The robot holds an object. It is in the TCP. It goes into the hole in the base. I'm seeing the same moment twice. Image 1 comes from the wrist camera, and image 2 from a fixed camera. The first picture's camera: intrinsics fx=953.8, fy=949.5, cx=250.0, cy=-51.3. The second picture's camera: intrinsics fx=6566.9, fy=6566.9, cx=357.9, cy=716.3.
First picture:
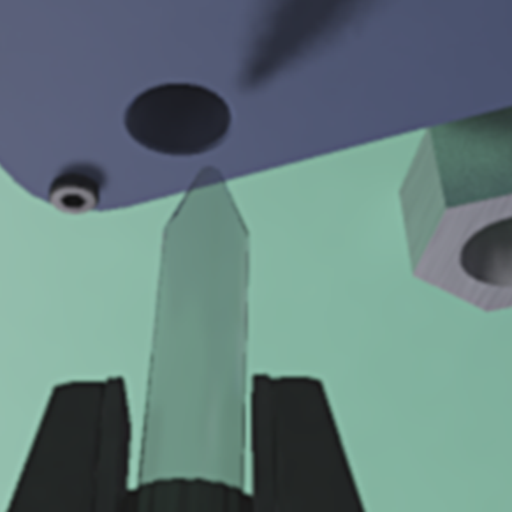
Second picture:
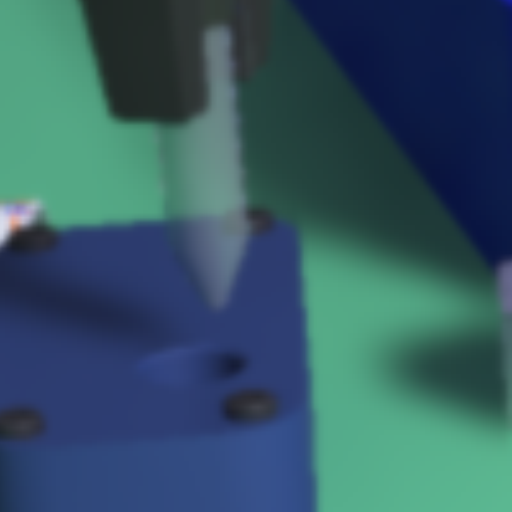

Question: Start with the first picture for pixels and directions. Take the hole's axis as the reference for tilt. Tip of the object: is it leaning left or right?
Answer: Right.
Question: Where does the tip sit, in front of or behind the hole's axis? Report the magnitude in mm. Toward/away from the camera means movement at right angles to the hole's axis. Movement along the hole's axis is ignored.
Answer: 1.4 mm behind
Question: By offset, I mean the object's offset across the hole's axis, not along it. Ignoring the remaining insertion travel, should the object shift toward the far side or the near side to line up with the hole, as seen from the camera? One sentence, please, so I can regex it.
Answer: It should shift toward the near side.
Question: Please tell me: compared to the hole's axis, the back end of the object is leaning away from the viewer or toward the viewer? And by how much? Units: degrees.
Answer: 1° away
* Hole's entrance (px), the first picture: (179, 120)
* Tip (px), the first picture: (210, 172)
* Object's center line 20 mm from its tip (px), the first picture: (198, 366)
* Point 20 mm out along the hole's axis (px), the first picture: (170, 296)
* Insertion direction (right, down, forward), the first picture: [-0.02, -0.63, 0.77]
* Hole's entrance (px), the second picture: (192, 365)
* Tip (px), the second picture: (214, 305)
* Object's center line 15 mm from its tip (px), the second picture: (200, 166)
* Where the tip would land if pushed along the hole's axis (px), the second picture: (219, 356)
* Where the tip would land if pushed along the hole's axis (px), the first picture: (210, 130)
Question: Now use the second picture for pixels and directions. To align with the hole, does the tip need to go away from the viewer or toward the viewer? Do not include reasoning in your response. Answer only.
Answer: Toward
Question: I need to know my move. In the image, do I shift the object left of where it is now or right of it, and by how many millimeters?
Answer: Left of it, 2.8 mm
